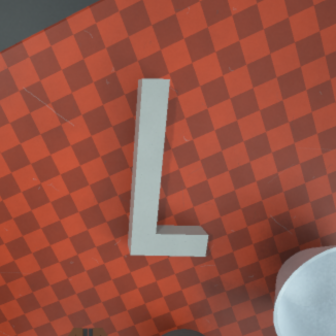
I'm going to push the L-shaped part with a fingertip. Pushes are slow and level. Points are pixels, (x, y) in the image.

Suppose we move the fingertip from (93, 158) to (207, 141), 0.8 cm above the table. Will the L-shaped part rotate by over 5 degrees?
Yes.
